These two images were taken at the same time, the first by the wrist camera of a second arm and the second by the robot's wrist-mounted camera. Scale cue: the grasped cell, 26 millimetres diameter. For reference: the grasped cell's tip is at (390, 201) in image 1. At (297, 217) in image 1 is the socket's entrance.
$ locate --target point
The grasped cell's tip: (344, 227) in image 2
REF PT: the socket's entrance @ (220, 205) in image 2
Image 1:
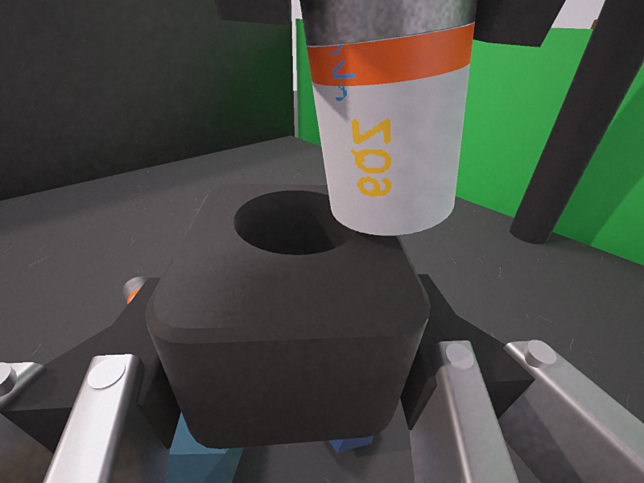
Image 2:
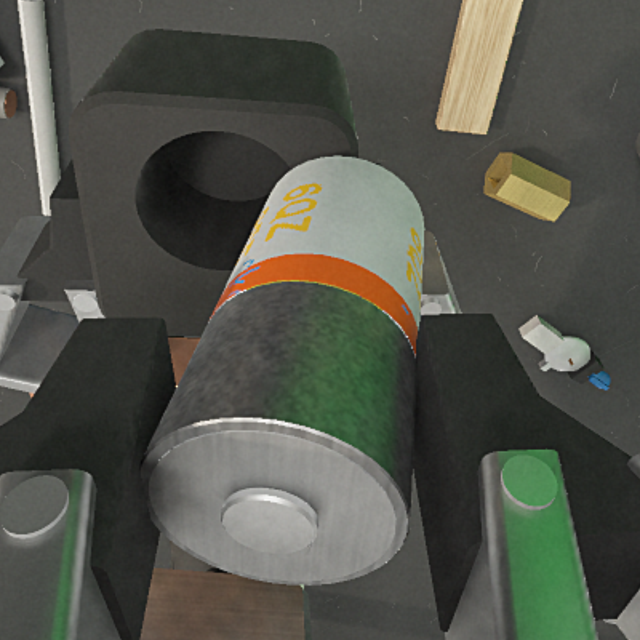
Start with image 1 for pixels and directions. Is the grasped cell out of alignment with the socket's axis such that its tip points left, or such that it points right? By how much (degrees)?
right, 11°
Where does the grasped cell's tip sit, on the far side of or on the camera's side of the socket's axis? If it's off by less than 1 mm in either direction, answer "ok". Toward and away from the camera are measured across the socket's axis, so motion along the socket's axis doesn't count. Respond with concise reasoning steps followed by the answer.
Image 1: tip at (390, 201), socket at (297, 217)
Image 2: tip at (344, 227), socket at (220, 205)
Let g be the gap along the axis, d the offset away from image 1's camera, and s the offset to the right in image 1
s ≈ 19.8 mm
In image 1 it looks 3.6 mm out along the axis: 0.86 g + 0.51 d - 0.09 s = 3.6
In image 2 it looks -0.5 mm out along the axis: 0.54 g - 0.84 d - 0.01 s = -0.5
Solving: g = 4.4 mm, d = 3.2 mm
=> far side
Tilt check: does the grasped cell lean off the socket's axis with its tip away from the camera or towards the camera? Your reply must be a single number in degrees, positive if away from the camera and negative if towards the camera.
2
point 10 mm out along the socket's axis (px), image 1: (297, 174)
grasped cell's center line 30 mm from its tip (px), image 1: (386, 40)
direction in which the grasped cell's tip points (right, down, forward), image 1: [0.13, 0.81, 0.57]
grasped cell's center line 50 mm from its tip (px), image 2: (271, 514)
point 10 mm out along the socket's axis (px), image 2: (213, 240)
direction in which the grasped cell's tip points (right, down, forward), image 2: [0.09, -0.53, 0.84]
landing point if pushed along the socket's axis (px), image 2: (343, 212)
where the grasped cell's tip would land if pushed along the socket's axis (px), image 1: (387, 219)
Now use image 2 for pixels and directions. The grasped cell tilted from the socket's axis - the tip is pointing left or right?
right
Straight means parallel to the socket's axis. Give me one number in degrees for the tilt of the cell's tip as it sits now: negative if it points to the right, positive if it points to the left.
-11°
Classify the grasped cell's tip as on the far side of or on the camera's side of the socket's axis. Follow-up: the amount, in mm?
far side, 0.2 mm
